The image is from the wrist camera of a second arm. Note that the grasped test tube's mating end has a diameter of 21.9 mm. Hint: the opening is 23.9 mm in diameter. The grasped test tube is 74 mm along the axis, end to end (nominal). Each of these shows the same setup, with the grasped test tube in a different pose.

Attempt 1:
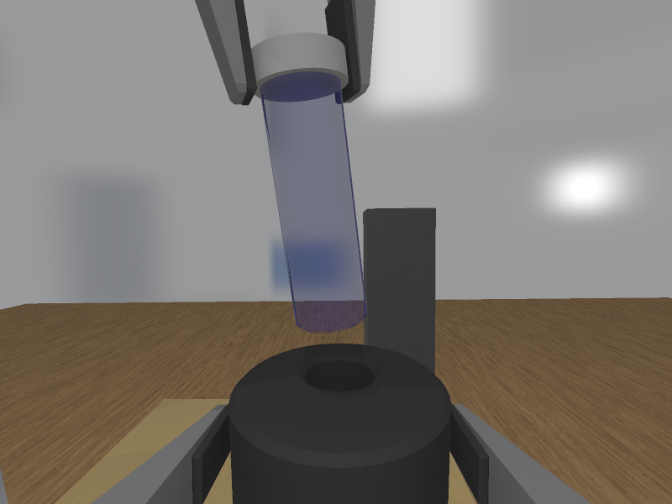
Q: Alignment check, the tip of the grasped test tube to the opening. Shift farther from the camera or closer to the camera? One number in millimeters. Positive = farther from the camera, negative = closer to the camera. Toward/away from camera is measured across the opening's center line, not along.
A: 11.2
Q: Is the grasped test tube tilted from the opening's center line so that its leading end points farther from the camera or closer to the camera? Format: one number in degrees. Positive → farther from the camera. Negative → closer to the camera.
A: 3
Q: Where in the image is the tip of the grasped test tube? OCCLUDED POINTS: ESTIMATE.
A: [331, 319]
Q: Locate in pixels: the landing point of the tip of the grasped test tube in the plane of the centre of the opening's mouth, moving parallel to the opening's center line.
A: [332, 386]
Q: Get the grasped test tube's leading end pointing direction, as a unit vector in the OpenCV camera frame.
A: [0.12, 0.98, 0.16]
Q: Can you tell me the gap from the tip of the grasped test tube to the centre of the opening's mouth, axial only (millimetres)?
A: 21.6 mm

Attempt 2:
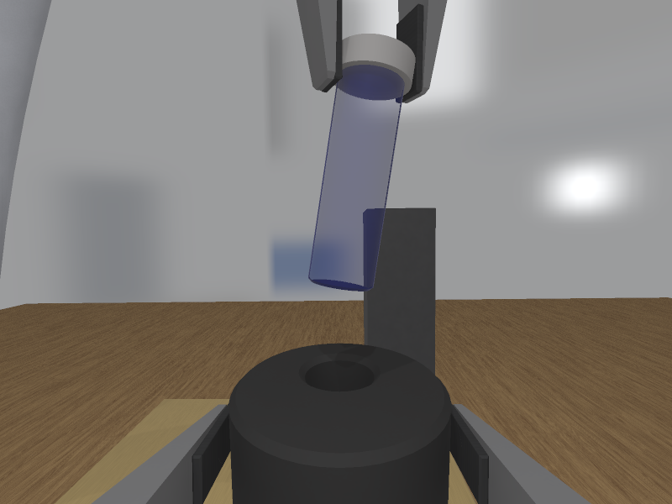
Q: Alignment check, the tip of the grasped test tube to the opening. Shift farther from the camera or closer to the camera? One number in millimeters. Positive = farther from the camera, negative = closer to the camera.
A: 0.8
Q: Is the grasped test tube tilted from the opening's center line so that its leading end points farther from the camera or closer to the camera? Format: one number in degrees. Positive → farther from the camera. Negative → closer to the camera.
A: -4
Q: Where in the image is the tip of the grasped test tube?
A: [340, 284]
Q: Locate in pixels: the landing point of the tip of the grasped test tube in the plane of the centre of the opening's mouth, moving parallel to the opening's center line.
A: [340, 371]
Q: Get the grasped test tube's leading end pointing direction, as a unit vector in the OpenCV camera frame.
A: [-0.15, 0.99, 0.04]
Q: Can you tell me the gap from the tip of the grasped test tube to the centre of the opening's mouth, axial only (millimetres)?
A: 30.0 mm

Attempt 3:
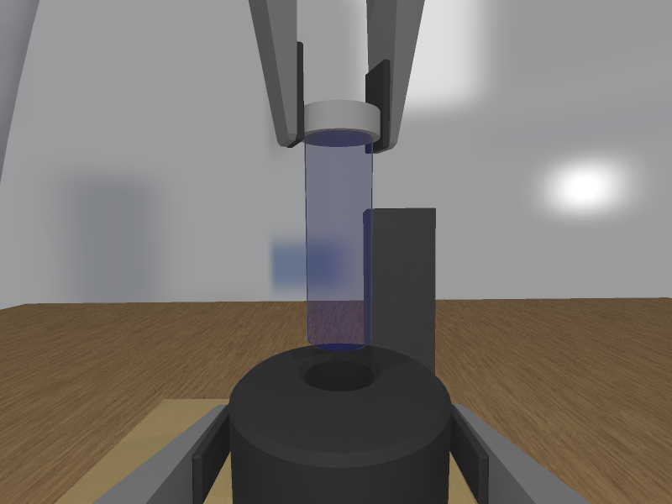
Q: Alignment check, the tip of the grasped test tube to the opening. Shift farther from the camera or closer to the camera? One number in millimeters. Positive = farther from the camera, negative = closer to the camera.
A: 0.0
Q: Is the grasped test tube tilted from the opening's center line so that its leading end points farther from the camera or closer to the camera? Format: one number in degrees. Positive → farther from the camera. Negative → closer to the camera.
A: 0
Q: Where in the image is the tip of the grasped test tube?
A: [339, 340]
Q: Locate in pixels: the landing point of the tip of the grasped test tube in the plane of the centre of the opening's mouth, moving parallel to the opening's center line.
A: [339, 370]
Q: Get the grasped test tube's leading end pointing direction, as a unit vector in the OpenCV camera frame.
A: [0.00, 0.99, 0.11]
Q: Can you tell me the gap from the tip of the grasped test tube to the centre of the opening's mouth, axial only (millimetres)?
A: 10.6 mm

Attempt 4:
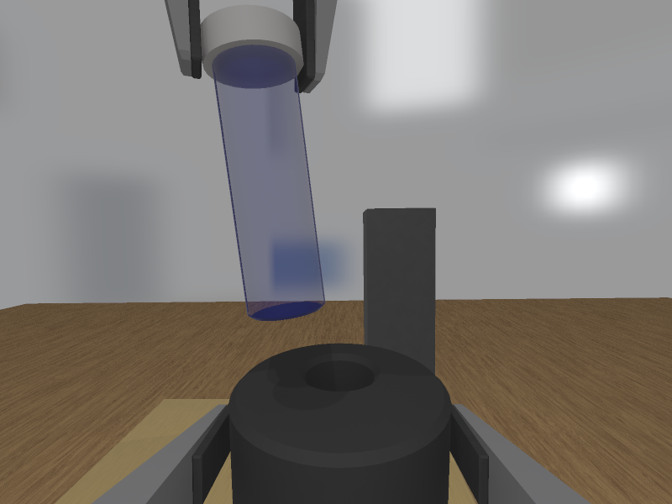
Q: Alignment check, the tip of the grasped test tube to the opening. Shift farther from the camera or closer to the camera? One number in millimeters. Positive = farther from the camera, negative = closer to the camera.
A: 16.9
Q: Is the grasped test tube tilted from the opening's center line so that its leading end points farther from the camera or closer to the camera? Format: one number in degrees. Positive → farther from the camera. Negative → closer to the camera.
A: -3
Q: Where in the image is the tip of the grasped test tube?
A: [287, 310]
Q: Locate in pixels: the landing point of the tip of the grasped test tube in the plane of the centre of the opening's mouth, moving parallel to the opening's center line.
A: [289, 399]
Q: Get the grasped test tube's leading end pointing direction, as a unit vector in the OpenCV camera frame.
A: [0.12, 0.99, 0.07]
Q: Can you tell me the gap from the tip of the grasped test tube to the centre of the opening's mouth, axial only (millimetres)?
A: 26.4 mm

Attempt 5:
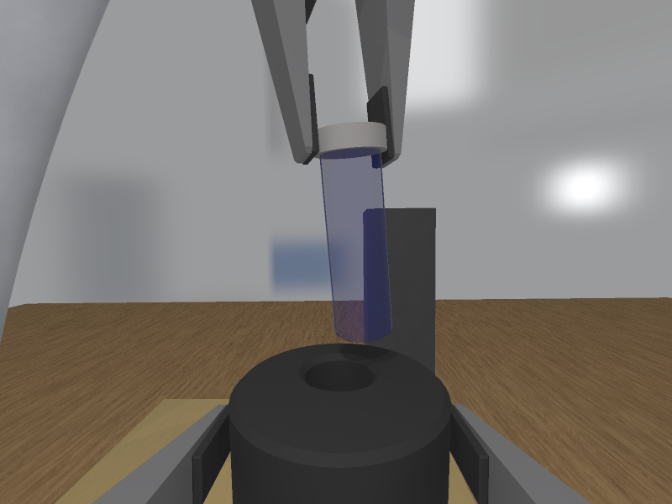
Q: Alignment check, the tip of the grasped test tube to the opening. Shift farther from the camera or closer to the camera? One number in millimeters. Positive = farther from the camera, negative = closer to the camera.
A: -14.6
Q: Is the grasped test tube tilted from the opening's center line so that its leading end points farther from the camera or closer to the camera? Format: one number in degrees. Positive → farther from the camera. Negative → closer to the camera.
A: 2
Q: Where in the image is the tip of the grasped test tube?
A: [363, 331]
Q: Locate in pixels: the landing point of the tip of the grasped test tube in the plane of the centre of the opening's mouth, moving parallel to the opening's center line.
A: [363, 352]
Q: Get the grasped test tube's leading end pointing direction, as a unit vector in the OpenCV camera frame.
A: [0.08, 0.99, 0.14]
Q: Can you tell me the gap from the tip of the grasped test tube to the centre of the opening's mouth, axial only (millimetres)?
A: 8.4 mm
